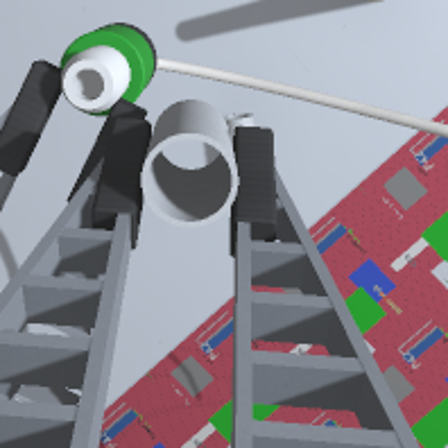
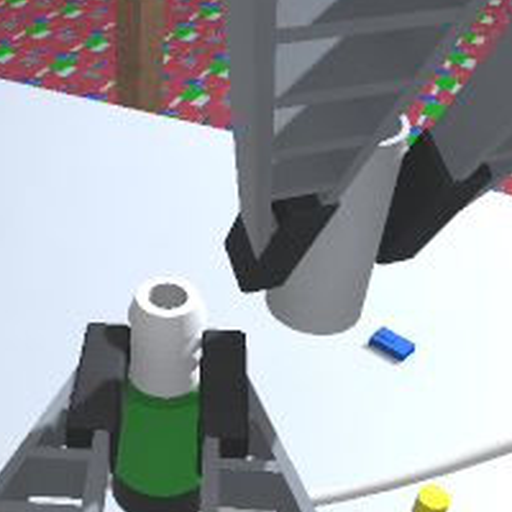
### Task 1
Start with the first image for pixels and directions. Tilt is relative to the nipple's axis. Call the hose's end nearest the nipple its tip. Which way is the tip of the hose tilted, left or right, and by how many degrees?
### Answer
Left, 2 degrees
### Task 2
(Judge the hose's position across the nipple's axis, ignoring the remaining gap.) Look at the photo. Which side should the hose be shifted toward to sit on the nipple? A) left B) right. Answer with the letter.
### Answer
A
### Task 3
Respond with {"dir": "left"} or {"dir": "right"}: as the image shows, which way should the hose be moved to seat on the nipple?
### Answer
{"dir": "left"}
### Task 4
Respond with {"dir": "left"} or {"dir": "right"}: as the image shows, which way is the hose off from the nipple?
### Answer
{"dir": "right"}
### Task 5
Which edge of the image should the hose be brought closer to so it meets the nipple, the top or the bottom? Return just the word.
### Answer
top
